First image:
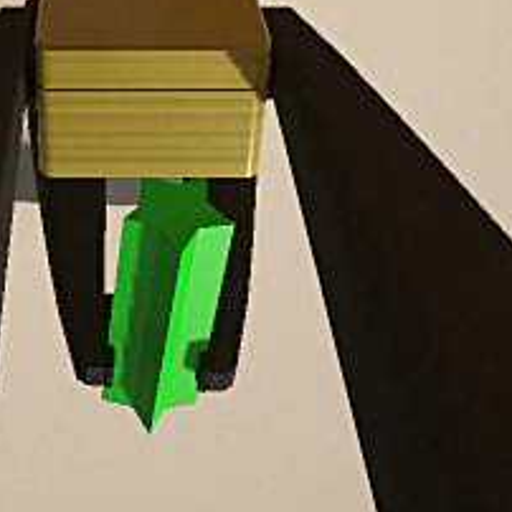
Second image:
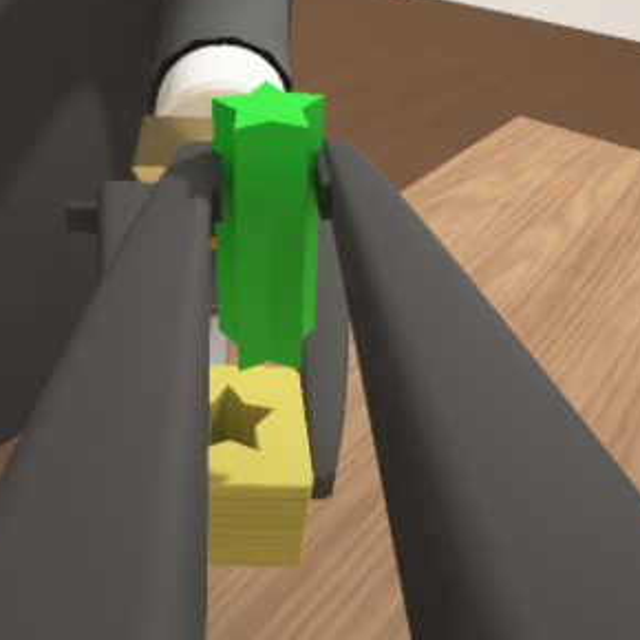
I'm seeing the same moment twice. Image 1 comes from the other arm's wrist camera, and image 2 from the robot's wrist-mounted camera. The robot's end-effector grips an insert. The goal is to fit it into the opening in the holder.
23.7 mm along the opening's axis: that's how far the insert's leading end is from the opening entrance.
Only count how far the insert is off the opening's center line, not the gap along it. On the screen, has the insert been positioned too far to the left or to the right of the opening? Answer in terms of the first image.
It has been positioned too far to the right.

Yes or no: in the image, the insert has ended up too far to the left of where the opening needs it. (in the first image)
No
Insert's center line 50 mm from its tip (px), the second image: (268, 132)

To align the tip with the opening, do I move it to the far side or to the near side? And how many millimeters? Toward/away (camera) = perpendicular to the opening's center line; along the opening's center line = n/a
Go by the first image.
Near side, 2.6 mm

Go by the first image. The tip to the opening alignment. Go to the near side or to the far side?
Near side
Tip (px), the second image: (267, 340)
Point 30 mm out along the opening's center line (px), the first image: (141, 241)

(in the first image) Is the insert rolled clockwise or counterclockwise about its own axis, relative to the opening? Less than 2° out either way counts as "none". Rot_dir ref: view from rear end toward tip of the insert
none

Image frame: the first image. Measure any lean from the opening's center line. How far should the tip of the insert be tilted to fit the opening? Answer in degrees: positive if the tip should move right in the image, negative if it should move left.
-5°

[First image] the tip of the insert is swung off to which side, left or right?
right
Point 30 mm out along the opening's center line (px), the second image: (237, 308)
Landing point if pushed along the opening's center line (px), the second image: (259, 426)

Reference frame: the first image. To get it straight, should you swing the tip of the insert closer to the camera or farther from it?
farther
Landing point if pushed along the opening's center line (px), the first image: (182, 103)
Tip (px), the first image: (177, 207)
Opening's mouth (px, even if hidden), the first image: (145, 110)
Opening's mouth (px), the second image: (229, 419)

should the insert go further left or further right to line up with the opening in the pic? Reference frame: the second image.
further left

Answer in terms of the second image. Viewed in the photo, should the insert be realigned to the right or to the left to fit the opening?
Left
